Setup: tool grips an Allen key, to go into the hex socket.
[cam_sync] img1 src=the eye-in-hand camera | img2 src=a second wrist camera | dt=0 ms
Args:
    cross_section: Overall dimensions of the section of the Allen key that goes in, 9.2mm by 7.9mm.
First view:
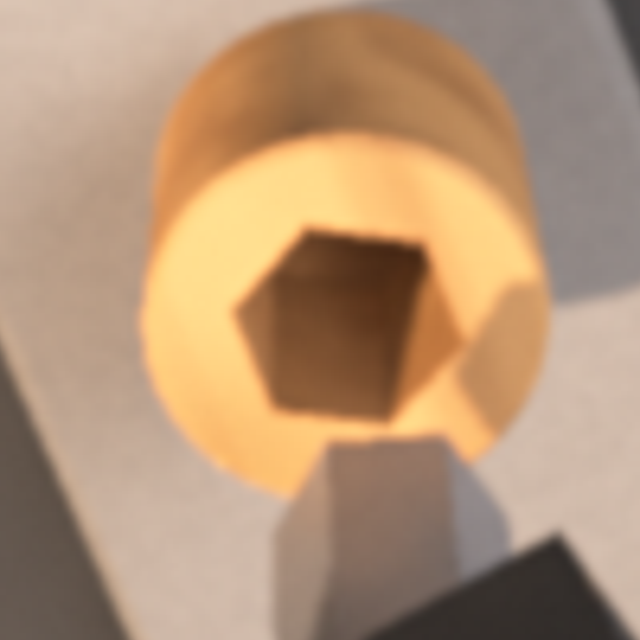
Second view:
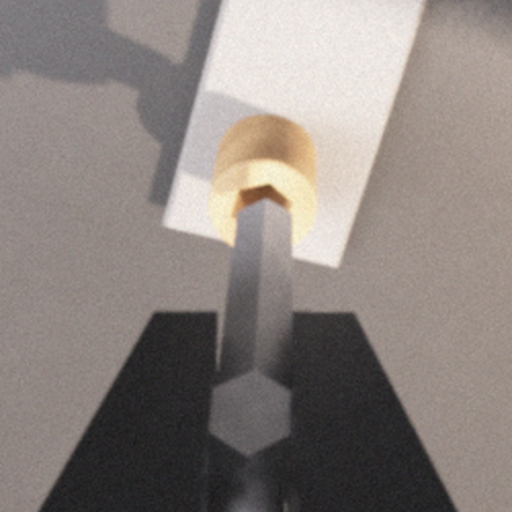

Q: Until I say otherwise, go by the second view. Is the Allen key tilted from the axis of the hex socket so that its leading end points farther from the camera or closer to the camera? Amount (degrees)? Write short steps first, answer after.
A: If it were straight, the Allen key would be seen about 41° from end-on
It's seen about 39° from end-on
Its rear end leans 41 - 39 = 2° closer to the camera, so its leading end points farther from the camera
=> 2 degrees farther
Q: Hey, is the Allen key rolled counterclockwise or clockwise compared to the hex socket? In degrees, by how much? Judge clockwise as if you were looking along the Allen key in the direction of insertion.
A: 12 degrees counterclockwise
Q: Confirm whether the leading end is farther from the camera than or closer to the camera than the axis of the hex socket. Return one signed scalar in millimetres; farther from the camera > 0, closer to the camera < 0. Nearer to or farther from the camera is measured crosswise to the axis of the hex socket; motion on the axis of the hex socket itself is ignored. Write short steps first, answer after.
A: The second view: leading end at (264, 224), hex socket at (261, 209)
The first view: leading end at (389, 516), hex socket at (348, 327)
Let g be the gap along the axis, d the offset away from the second view's camera, and s the offset to the right in the second view
s ≈ 0.6 mm
In the second view it looks 1.8 mm out along the axis: 0.64 g + 0.77 d = 1.8
In the first view it looks 7.0 mm out along the axis: 0.52 g - 0.75 d + 0.4 s = 7.0
Solving: g = 7.4 mm, d = -3.9 mm
=> -3.9
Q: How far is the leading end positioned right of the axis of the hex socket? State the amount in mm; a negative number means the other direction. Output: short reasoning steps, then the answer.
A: Leading end at (264, 224), hex socket at (261, 209)
Gap along the axis ≈ 7.4 mm
Pushed straight in, it lands at (267, 188)
Its miss has a component of 4.1 px right
Scale that way ≈ 6.57 px/mm
Offset = 4.1 / 6.57 = 0.6 mm
=> 0.6
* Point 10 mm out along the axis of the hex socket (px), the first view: (355, 473)
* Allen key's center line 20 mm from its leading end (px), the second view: (256, 345)
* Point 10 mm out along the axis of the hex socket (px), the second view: (257, 260)
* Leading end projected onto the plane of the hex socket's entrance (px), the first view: (382, 406)
